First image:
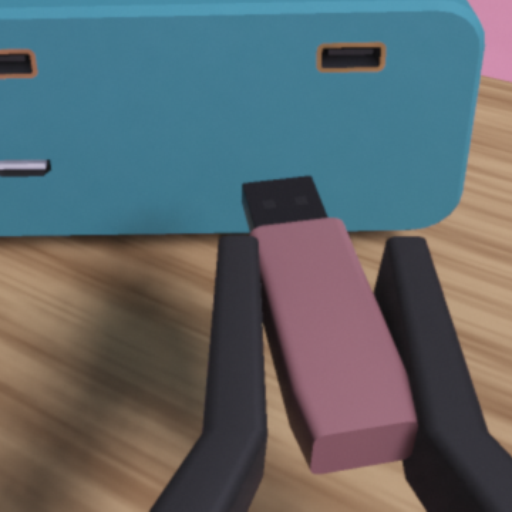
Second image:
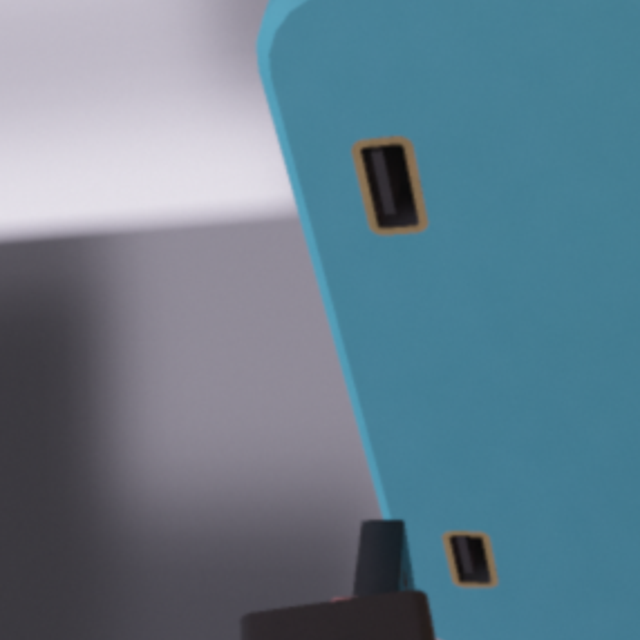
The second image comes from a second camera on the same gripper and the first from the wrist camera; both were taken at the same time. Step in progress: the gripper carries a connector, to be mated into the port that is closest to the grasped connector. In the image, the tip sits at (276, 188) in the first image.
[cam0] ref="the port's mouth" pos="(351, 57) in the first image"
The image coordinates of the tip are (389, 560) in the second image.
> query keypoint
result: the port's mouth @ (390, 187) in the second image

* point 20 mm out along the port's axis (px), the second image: (374, 298)
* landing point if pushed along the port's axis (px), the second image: (417, 299)
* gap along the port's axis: 41.1 mm
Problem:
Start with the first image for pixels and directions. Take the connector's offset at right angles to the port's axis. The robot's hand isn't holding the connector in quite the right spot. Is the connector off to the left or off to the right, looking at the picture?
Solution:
It's off to the left.
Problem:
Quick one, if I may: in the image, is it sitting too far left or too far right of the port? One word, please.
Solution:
left
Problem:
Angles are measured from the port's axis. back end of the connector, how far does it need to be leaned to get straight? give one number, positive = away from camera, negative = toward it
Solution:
-5°
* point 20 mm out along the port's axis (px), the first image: (366, 111)
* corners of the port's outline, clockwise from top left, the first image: (321, 47), (381, 46), (379, 67), (321, 68)
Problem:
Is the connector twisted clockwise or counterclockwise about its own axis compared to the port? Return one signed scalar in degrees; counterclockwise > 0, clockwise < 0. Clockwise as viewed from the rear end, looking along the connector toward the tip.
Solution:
-2
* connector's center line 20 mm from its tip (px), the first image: (308, 283)
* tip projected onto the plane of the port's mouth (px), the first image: (263, 60)
